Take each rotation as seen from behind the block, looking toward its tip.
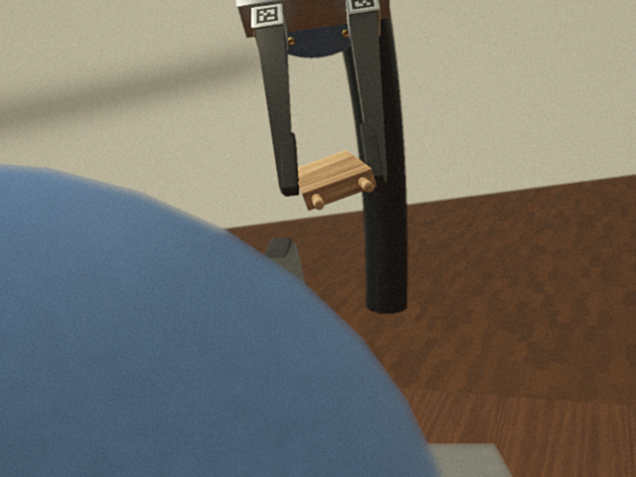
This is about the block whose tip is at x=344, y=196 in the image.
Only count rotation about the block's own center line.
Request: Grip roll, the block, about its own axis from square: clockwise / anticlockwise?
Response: clockwise
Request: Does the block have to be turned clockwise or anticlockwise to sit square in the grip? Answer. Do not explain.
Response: anticlockwise
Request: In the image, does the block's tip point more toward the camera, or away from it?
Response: toward
